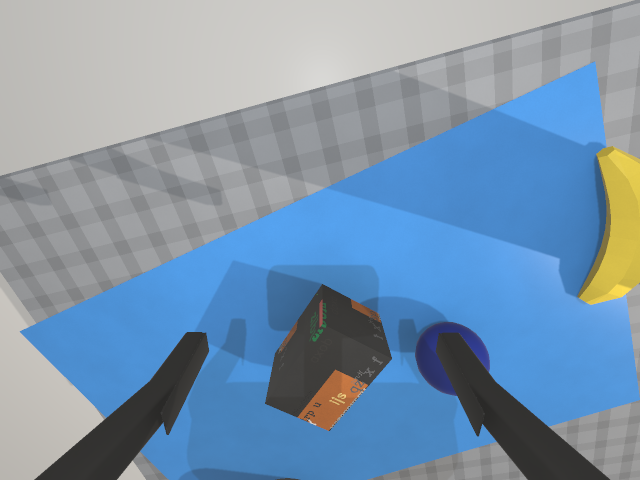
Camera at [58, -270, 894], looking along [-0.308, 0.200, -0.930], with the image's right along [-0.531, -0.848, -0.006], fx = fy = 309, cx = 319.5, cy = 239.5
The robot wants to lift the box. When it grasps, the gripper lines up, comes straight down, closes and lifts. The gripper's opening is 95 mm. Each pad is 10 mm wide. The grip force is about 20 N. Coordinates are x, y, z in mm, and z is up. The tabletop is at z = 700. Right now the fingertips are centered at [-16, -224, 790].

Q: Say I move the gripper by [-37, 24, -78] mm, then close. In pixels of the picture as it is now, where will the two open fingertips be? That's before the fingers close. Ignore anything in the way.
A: [253, 317] and [388, 318]

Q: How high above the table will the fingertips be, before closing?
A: 12 mm

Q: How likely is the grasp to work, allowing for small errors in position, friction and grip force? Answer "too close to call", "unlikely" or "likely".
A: likely

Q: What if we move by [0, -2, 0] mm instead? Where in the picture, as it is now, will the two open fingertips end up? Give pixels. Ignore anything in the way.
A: [211, 340] and [441, 340]

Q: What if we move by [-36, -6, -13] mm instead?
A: [274, 370] and [470, 370]

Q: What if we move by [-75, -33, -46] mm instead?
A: [355, 352] and [513, 353]

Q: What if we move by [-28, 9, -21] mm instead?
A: [242, 359] and [428, 359]
